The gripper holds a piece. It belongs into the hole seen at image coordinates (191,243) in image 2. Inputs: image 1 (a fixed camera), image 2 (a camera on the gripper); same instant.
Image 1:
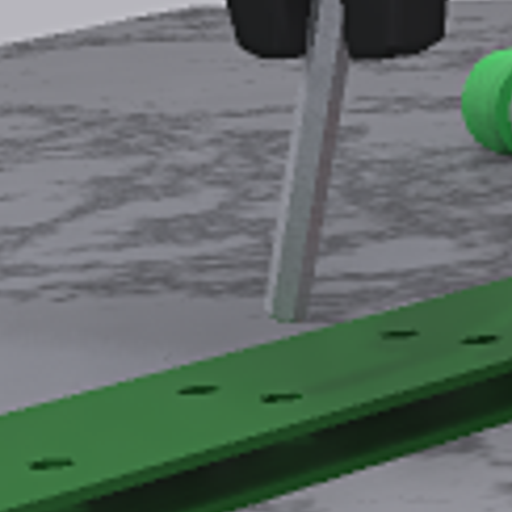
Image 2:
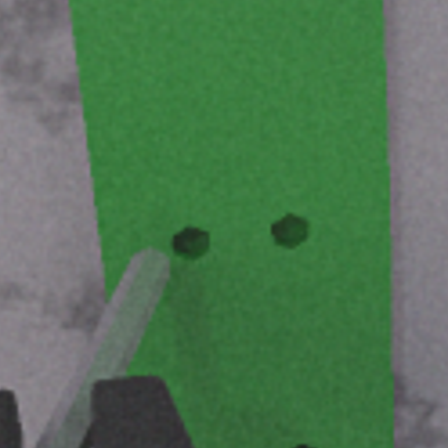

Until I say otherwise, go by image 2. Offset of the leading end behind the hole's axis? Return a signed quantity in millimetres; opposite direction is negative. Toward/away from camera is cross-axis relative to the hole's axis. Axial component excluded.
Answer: -4
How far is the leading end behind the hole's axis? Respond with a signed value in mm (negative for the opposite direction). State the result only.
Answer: -4
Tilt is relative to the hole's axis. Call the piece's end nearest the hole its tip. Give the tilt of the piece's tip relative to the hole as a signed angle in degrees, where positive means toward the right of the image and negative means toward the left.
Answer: +17°
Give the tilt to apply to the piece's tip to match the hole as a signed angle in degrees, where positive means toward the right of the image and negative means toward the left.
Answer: -17°
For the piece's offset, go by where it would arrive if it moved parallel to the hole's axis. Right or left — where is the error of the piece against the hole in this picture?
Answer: Left
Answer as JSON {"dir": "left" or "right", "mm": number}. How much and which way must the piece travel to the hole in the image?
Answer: {"dir": "right", "mm": 5}
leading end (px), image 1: (284, 315)
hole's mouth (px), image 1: (280, 397)
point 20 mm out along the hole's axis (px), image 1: (267, 230)
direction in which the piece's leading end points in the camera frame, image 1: [-0.18, 0.84, 0.51]
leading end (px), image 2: (152, 263)
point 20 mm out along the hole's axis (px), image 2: (203, 325)
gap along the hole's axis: 11 mm
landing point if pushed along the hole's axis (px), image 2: (148, 221)
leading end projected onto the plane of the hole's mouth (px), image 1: (292, 407)
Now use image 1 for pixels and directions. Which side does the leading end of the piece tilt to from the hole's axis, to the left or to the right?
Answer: left
